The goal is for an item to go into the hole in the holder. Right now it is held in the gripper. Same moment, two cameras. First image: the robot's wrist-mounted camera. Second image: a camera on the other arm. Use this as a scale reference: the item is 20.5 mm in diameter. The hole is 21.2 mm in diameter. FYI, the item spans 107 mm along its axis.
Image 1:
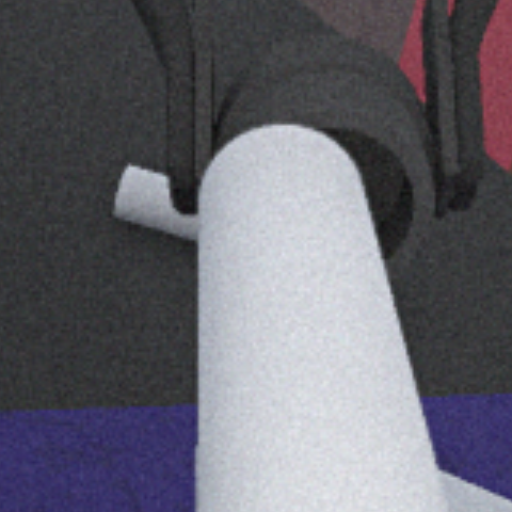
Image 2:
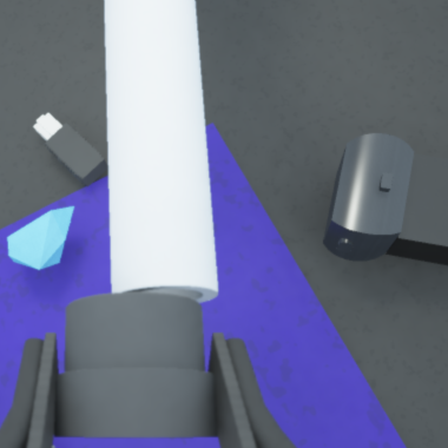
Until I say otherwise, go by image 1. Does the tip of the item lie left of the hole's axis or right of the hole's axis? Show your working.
Leading end at [281, 204], hole at [329, 208]
Gap along the axis ≈ 1.8 mm
Pushed straight in, it lands at [281, 198]
Its miss has a component of 47.2 px left
Scale that way ≈ 8.02 px/mm
Offset = 47.2 / 8.02 = 5.9 mm
Answer: left
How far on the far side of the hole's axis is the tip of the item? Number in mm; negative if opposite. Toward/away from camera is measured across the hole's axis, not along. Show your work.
Image 1: leading end at [281, 204], hole at [329, 208]
Image 2: leading end at [164, 297], hole at [133, 307]
Let g be the gap along the axis, d the offset away from image 1's camera, and s the offset to the right in image 1
s ≈ -5.9 mm
In image 1 it looks -1.3 mm out along the axis: 0.4 g + 0.92 d + 0.04 s = -1.3
In image 2 it looks 2.0 mm out along the axis: 0.98 g - 0.21 d + 0.03 s = 2.0
Solving: g = 1.8 mm, d = -1.9 mm
Answer: -1.9
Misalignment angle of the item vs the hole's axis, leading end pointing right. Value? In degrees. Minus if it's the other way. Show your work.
Leading end at [281, 204]
50 mm back along its center line: [306, 399]
If it were straight, that would be at [294, 412]
The difference has a component of 13.3 px right
At about 10.6 px/mm, that's 13.3 / 10.6 = 1.3 mm
Its rear end leans asin(1.3 / 50) = 1° that way, so its leading end points left
Answer: -1
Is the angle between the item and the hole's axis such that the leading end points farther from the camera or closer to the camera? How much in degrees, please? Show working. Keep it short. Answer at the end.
If it were straight, the item would be seen about 23° from end-on
It's seen about 22° from end-on
Its rear end leans 23 - 22 = 1° closer to the camera, so its leading end points farther from the camera
Answer: farther, 1°
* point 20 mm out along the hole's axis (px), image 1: [338, 278]
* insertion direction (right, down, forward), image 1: [-0.01, -0.51, 0.86]
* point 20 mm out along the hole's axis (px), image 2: [132, 212]
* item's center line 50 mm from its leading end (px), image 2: [153, 73]
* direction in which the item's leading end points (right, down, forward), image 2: [0.02, 0.96, -0.28]
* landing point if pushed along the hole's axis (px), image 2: [165, 306]
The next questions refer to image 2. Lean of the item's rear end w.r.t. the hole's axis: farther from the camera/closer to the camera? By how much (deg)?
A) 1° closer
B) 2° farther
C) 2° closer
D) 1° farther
C
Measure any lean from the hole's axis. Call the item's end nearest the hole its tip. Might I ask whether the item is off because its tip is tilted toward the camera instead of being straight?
No
